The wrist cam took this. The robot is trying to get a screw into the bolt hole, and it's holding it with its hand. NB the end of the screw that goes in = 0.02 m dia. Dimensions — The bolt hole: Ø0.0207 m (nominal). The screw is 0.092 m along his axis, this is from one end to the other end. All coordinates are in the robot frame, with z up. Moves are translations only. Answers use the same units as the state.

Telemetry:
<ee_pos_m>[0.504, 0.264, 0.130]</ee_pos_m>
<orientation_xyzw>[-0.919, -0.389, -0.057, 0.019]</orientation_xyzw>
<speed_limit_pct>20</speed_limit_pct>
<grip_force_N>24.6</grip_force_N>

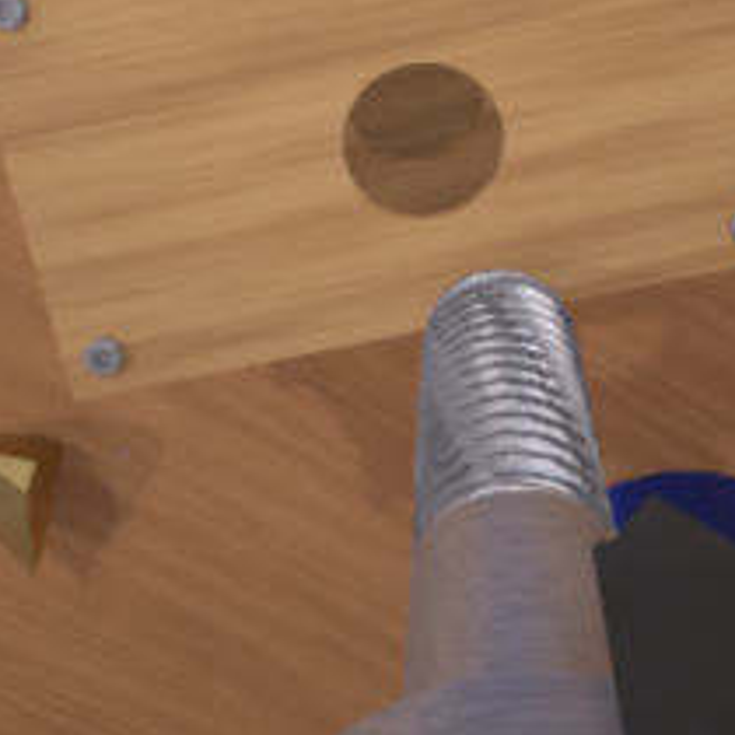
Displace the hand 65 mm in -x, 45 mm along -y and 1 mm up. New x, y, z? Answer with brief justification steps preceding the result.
Now at [0.504, 0.264, 0.130]
Move by [-0.065, -0.045, 0.001]
x: 0.504 - 0.065 = 0.439
y: 0.264 - 0.045 = 0.219
z: 0.130 + 0.001 = 0.131
Final answer: [0.439, 0.219, 0.131]
